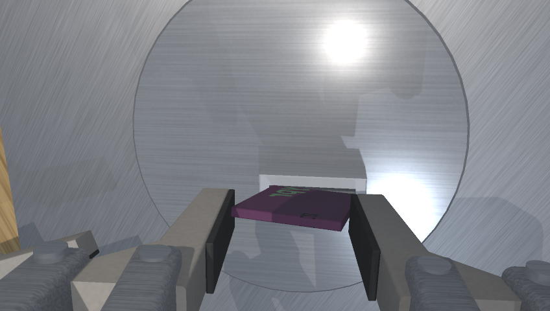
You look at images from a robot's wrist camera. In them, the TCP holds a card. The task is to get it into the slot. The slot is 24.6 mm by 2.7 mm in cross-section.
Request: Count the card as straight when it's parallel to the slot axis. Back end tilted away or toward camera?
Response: toward

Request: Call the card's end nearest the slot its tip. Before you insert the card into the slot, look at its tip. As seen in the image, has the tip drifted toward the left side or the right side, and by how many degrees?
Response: The right side, 9.5 degrees

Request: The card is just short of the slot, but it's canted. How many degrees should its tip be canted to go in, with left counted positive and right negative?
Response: +9.5°

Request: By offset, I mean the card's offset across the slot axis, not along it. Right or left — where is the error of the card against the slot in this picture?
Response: Right

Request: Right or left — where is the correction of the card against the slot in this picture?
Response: Left

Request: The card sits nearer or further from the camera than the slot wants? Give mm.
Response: Nearer, 0.8 mm.

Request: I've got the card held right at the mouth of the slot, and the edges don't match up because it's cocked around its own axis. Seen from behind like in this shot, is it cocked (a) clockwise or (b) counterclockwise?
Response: a

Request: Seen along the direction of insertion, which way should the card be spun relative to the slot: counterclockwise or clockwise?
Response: It should be spun counterclockwise.

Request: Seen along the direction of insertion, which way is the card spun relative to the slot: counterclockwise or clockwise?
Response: It's spun clockwise.
